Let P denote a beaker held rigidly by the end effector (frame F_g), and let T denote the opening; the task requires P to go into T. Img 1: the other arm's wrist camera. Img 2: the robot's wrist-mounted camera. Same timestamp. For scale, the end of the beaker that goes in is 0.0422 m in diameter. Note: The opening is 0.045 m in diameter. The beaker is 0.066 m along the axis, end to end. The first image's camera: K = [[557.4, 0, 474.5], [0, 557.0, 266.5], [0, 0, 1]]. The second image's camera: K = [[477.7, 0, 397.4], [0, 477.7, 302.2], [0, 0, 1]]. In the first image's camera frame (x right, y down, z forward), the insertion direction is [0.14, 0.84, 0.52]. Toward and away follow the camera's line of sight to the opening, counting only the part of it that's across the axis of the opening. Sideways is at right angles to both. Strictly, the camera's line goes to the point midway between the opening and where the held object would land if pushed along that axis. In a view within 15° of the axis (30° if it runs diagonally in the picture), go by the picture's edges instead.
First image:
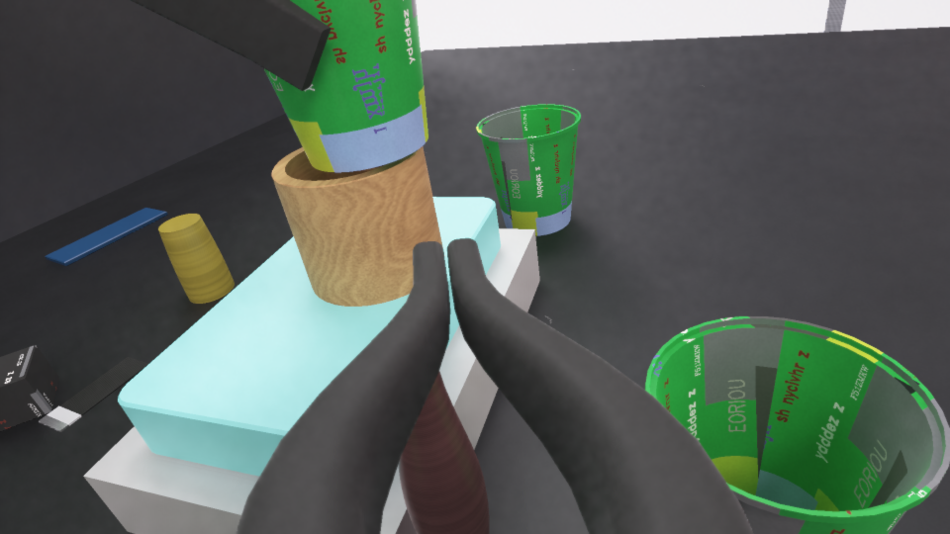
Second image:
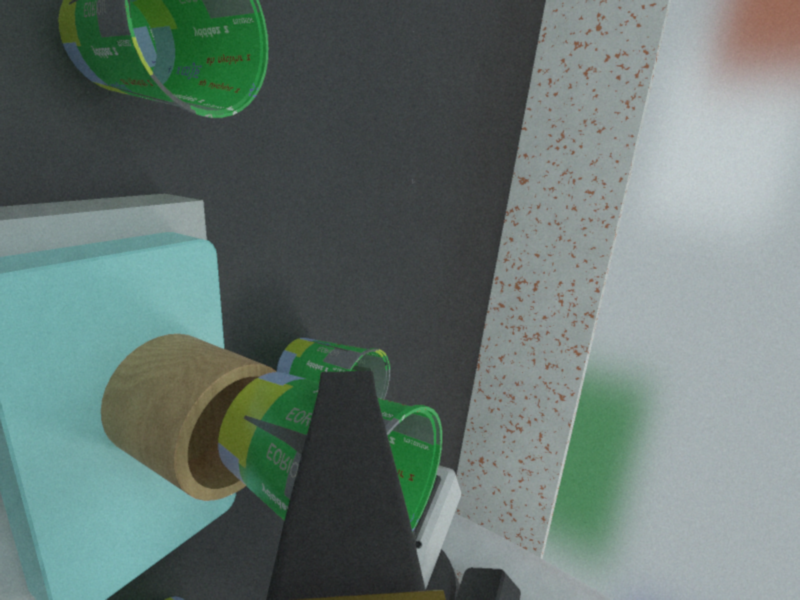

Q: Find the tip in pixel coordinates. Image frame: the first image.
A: [369, 147]
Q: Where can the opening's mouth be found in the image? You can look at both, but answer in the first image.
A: [347, 154]
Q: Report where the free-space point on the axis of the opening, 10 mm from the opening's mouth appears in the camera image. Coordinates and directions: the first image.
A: [340, 127]
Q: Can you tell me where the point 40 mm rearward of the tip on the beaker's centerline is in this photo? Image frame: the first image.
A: [336, 26]
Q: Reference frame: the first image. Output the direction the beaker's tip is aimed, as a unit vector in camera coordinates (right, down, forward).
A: [0.17, 0.83, 0.53]
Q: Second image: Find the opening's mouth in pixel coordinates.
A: [239, 431]
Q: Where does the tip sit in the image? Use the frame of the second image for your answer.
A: [262, 422]
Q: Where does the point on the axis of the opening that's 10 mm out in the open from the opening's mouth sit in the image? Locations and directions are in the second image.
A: [256, 441]
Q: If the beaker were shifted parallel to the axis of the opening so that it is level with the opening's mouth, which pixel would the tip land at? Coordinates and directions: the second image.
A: [258, 420]
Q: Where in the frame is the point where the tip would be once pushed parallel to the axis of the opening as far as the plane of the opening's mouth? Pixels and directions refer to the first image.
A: [371, 154]
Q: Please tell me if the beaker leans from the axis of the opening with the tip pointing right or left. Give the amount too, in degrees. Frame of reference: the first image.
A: right, 1.4°
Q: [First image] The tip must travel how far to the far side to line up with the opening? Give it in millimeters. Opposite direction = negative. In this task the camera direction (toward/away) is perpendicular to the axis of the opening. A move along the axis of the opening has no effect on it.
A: +5
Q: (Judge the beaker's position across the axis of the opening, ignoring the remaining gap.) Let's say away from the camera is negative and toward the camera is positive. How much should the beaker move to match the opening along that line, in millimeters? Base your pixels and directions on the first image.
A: -5 mm
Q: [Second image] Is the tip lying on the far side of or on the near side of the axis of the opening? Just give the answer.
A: far side
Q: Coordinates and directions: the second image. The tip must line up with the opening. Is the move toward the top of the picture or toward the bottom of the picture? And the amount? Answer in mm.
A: down, 7 mm
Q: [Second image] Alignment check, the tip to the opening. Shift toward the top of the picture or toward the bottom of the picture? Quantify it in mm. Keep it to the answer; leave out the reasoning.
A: down, 7 mm
